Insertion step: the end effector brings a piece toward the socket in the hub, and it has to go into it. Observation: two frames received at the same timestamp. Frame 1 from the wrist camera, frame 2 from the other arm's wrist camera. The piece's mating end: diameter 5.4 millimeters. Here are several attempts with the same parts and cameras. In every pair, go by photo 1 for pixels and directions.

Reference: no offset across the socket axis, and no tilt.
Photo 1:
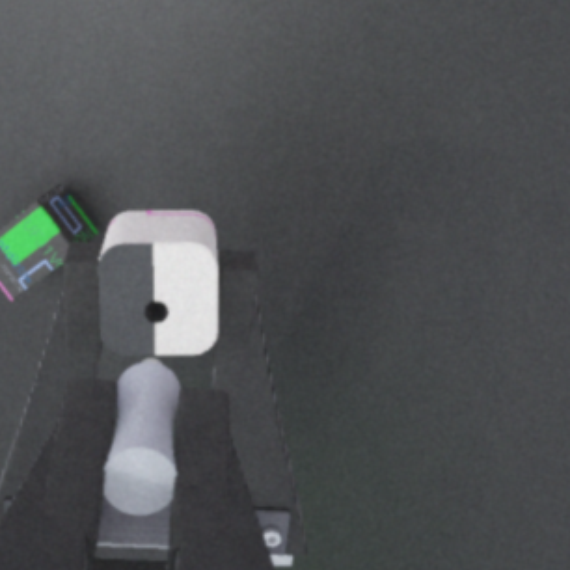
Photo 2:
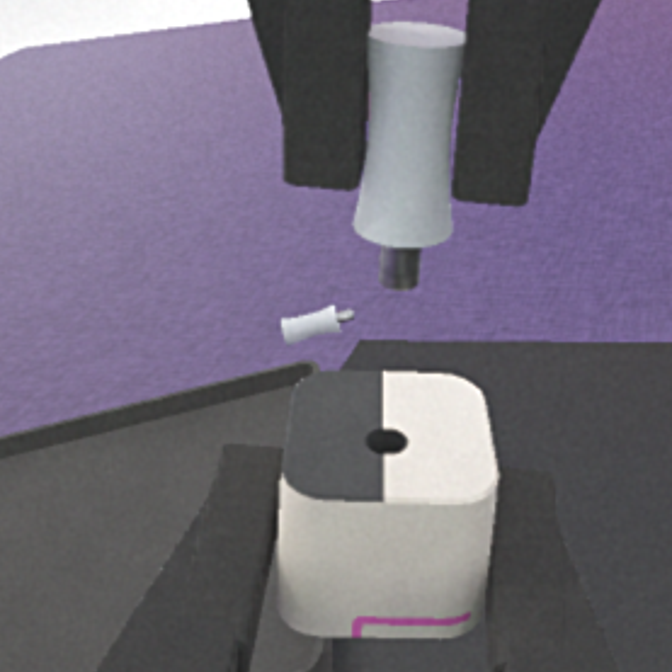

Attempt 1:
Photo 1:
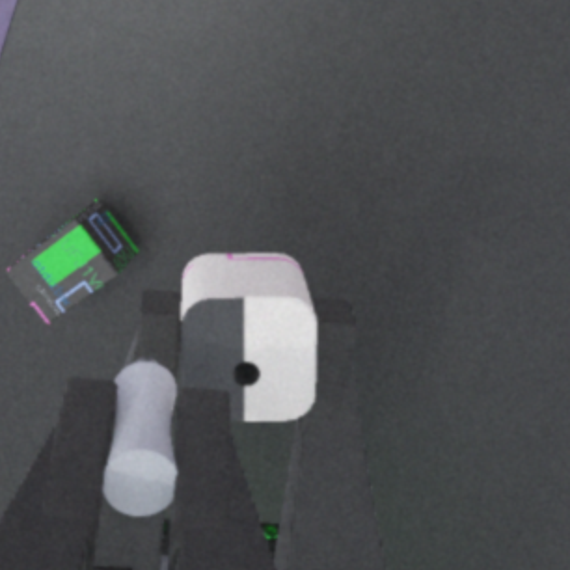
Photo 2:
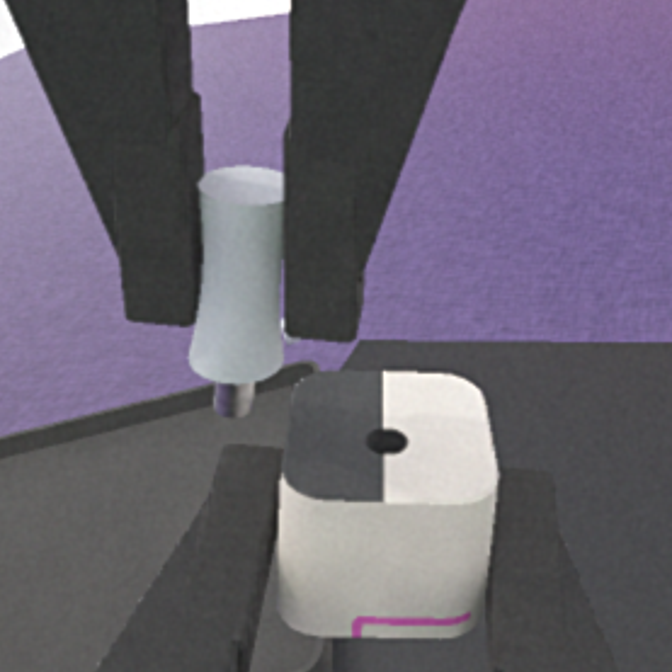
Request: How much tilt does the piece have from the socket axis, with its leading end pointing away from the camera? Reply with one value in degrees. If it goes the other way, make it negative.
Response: 0
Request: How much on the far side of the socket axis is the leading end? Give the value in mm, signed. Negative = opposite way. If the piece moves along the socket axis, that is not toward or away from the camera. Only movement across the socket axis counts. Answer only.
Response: -3.2
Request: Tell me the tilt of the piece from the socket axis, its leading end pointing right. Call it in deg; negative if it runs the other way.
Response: -2
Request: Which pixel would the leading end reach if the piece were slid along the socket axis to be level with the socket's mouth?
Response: [146, 361]
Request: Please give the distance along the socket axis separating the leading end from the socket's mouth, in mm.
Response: 2.3 mm
